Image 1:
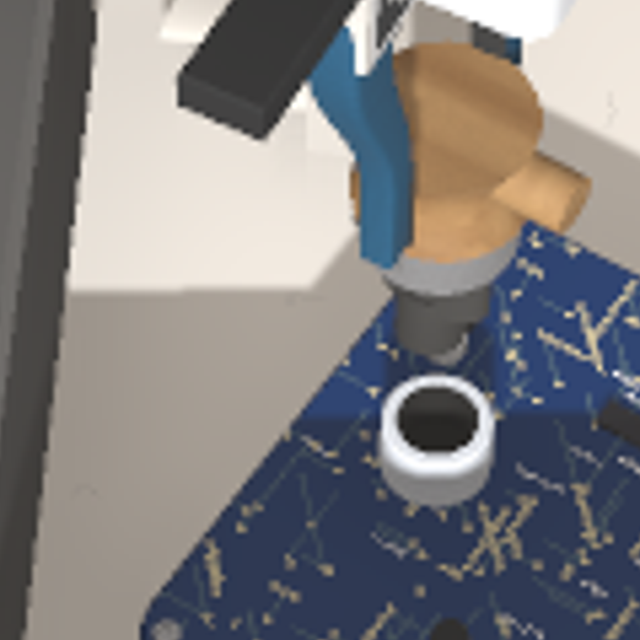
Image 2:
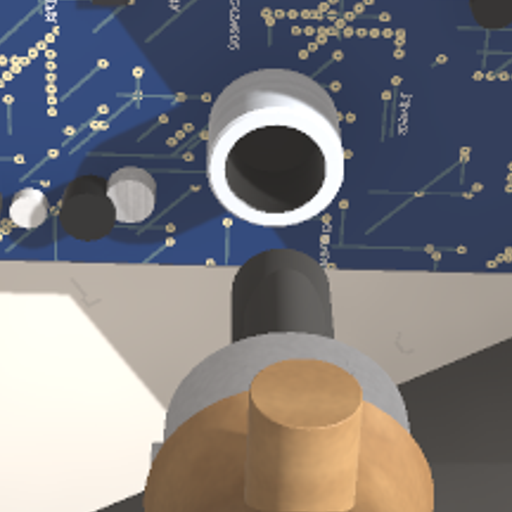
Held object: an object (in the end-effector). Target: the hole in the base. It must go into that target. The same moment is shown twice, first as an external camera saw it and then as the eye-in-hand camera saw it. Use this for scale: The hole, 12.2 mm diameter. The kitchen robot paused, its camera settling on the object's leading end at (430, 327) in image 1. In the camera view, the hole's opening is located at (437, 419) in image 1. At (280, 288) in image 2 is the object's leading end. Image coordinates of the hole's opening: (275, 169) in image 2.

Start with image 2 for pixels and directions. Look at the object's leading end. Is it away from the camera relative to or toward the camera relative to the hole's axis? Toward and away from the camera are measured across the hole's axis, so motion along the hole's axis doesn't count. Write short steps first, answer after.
Image 2: leading end at (280, 288), hole at (275, 169)
Image 1: leading end at (430, 327), hole at (437, 419)
Let g be the gap along the axis, d the offset away from image 2's camera, and s the offset to the right in image 2
s ≈ 0.1 mm
In image 2 it looks 12.9 mm out along the axis: 0.5 g + 0.87 d = 12.9
In image 1 it looks -1.6 mm across the axis (right is positive): -0.9 d - 0.43 s = -1.6
Solving: g = 22.8 mm, d = 1.7 mm
So: away
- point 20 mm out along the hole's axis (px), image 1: (440, 343)
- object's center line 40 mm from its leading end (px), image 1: (443, 160)
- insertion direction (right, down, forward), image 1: [0.01, 0.54, 0.84]
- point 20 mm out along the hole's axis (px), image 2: (279, 260)
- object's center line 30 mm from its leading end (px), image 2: (287, 471)
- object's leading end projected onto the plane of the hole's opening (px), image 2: (276, 181)
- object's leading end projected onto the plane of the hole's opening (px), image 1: (427, 415)
